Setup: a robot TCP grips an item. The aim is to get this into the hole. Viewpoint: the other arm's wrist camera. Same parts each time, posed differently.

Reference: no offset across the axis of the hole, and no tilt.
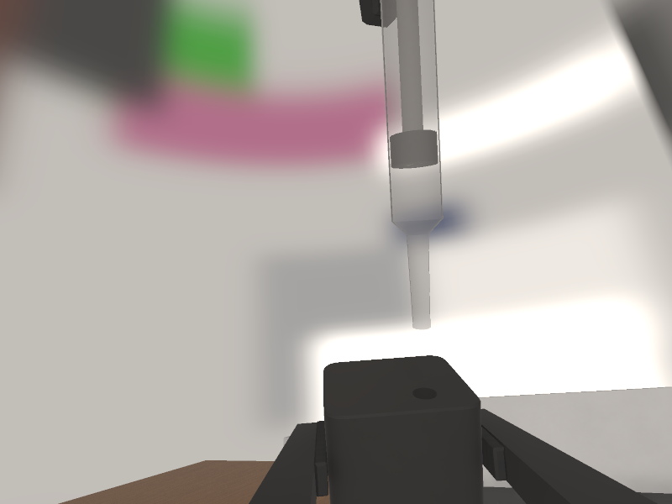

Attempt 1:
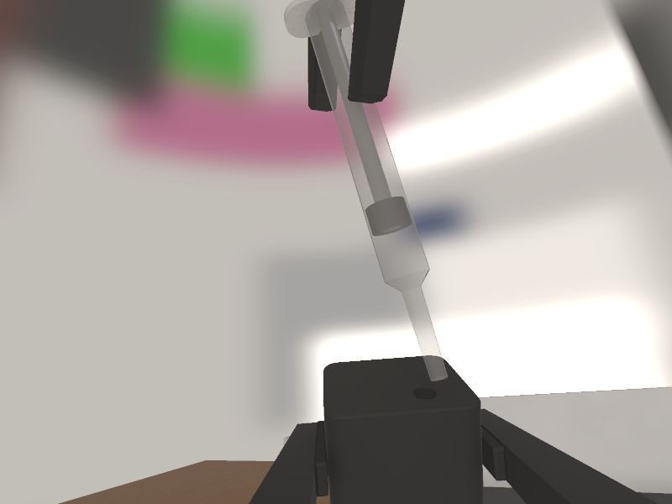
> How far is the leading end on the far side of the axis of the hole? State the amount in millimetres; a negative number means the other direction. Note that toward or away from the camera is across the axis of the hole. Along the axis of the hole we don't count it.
-0.3
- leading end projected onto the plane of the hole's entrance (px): (439, 394)
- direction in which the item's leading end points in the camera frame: [0.27, 0.95, -0.18]

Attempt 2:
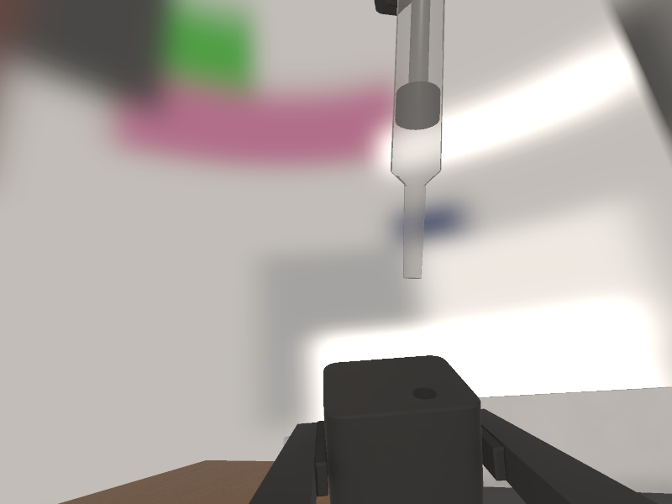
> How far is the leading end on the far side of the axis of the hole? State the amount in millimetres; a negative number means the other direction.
-3.3
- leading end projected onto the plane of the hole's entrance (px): (417, 400)
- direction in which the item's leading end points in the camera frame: [-0.06, 0.99, -0.13]

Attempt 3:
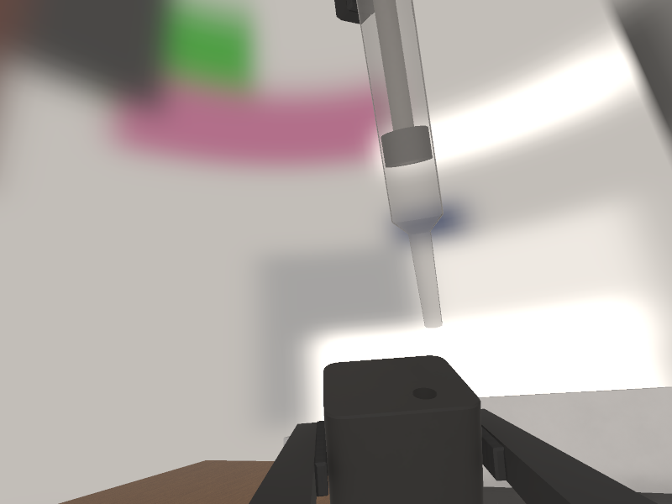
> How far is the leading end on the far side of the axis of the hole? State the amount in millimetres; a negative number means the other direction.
-0.4
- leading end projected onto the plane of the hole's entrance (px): (436, 394)
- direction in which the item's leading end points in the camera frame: [0.17, 0.98, 0.11]

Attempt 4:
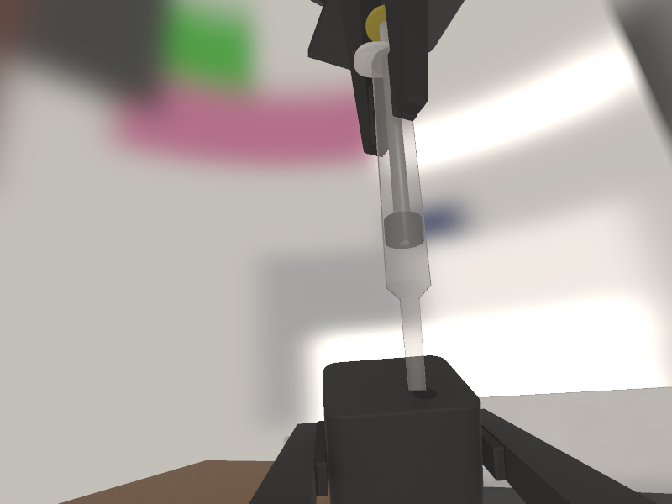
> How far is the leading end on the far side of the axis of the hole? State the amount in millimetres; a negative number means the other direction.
-2.0
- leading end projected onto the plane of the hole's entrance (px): (417, 397)
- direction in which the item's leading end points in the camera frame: [0.01, 0.93, -0.36]

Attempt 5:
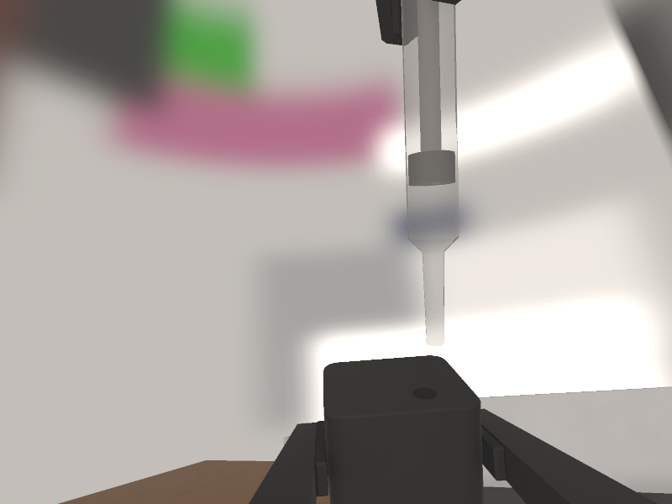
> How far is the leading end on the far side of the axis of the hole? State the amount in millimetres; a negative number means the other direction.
1.1
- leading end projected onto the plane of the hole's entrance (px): (437, 391)
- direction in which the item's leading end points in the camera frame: [0.04, 1.00, 0.08]

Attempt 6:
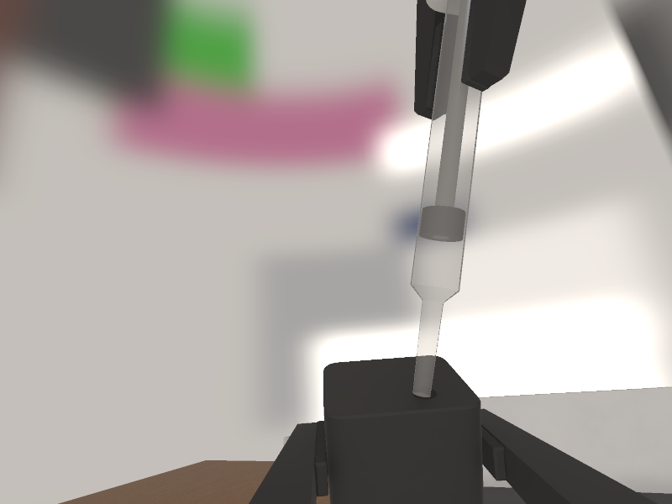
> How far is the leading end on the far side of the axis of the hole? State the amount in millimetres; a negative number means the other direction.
-2.0
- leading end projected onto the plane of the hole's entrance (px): (421, 397)
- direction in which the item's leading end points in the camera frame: [-0.15, 0.98, -0.11]

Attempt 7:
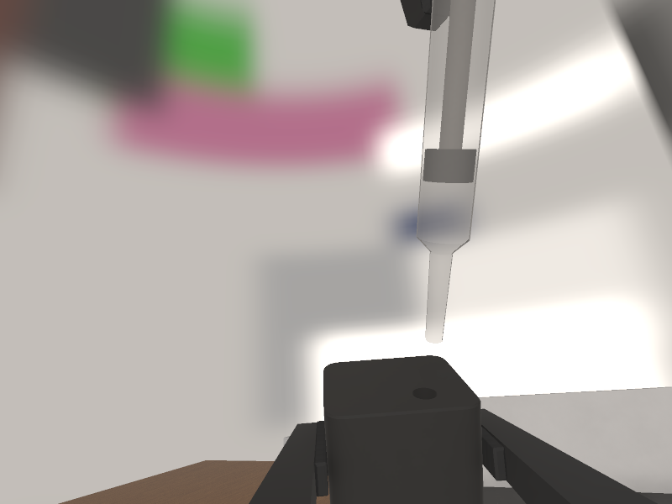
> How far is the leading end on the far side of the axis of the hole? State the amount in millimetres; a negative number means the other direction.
2.1
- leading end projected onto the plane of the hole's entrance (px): (435, 389)
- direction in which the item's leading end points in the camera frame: [-0.01, 0.96, 0.26]
